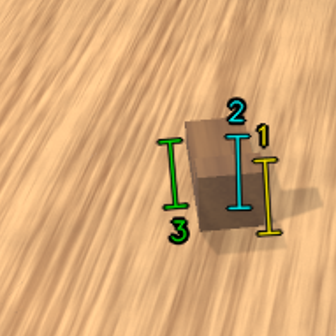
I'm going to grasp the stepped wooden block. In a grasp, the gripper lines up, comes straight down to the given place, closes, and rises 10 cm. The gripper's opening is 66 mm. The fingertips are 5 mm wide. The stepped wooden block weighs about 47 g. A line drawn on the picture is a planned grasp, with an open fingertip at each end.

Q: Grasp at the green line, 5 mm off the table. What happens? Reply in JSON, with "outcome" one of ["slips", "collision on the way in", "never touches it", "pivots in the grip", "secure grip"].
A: {"outcome": "never touches it"}
